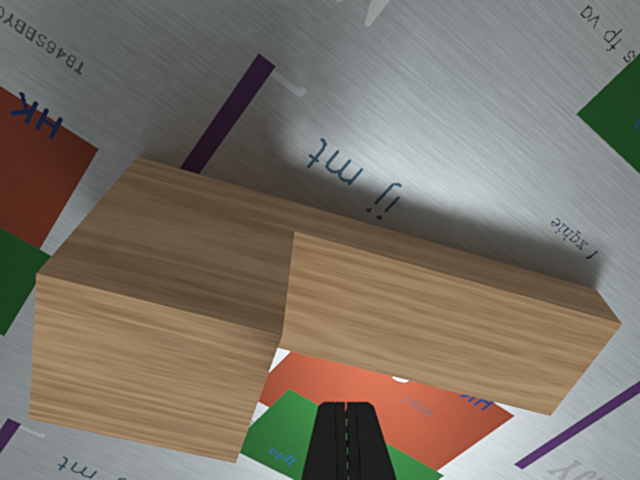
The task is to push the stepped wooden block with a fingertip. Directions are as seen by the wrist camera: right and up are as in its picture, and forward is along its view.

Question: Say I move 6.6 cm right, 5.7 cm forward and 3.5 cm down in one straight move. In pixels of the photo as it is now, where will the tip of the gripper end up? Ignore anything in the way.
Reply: (531, 458)

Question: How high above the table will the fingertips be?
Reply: 2.2 cm

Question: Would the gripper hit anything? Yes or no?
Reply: No
